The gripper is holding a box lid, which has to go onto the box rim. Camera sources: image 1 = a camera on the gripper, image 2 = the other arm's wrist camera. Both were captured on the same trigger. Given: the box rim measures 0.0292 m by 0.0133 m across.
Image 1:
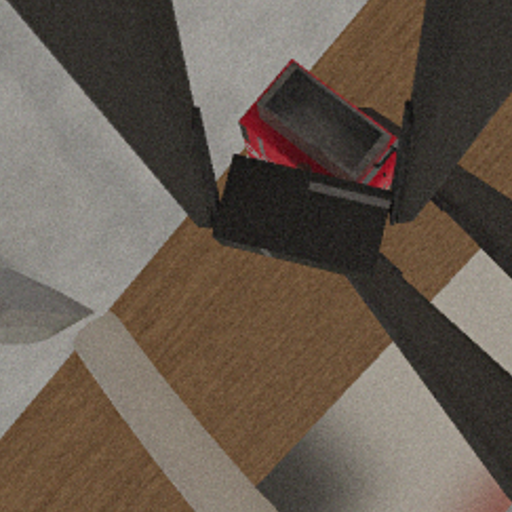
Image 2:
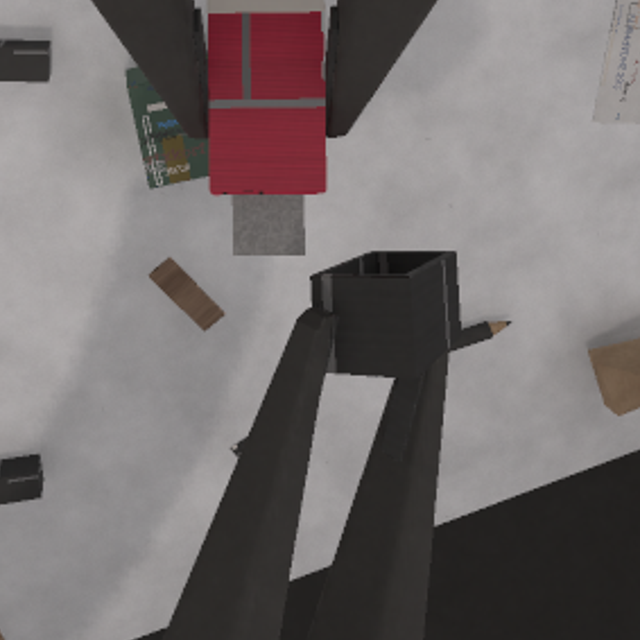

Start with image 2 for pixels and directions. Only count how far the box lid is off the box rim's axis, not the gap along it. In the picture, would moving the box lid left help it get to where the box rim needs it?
Yes
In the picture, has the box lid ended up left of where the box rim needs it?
No
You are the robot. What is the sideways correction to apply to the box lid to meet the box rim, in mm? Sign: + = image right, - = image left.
-23.0 mm
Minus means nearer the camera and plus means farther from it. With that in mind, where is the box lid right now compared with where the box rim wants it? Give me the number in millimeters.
-10.7 mm
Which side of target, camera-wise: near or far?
Near.
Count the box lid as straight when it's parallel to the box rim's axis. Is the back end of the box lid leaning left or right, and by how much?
Right, 2°
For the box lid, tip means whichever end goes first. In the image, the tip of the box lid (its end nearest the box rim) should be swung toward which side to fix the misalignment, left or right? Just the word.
right
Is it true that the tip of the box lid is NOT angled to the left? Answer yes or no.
no
